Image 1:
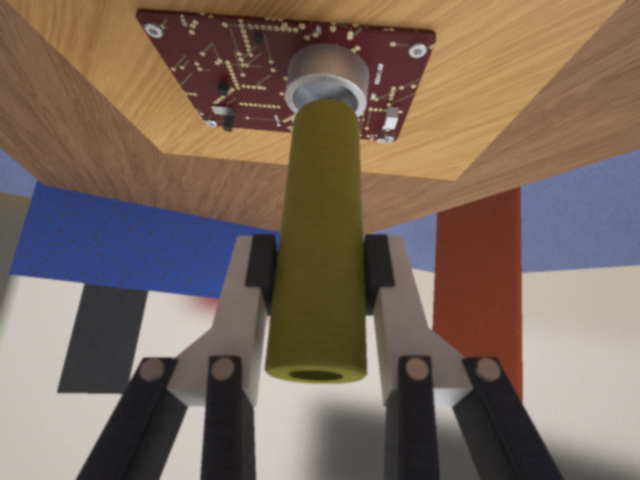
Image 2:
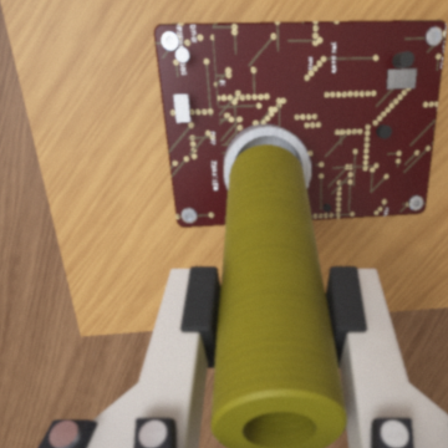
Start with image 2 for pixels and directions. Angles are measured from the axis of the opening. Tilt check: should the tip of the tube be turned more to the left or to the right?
left
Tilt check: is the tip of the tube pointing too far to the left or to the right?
right
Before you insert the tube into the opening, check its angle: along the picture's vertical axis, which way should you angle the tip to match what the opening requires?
Down
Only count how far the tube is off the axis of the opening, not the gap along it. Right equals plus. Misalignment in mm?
-2 mm
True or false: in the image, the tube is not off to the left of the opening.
False
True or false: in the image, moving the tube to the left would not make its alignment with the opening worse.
False
